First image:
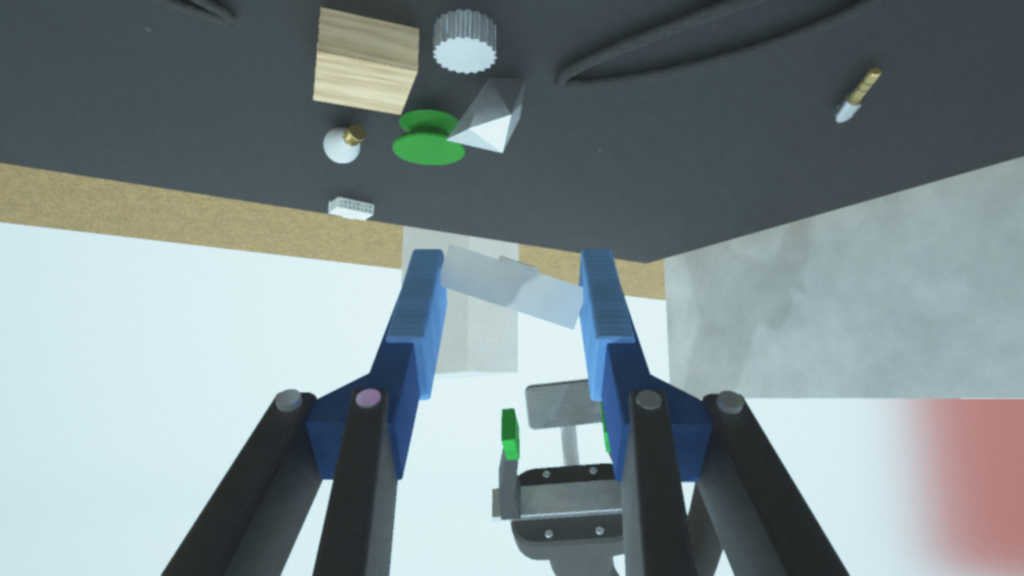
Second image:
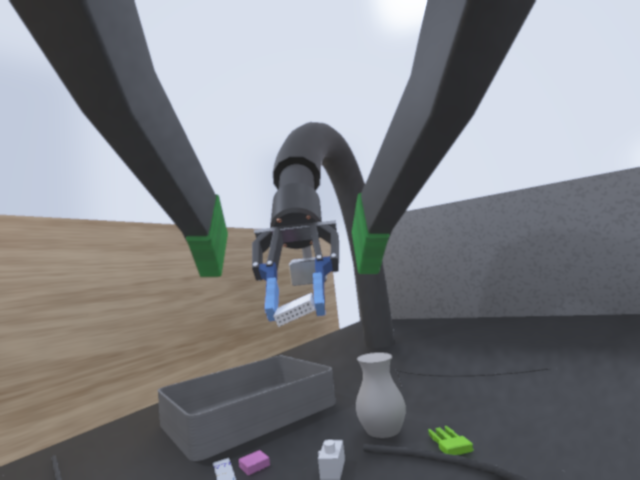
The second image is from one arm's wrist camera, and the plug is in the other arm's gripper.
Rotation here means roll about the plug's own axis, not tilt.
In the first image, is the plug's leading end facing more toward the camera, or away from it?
Away

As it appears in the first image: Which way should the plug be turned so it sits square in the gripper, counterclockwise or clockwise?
Counterclockwise

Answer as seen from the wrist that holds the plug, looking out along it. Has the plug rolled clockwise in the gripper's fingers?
Yes

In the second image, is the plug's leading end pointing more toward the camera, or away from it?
Toward
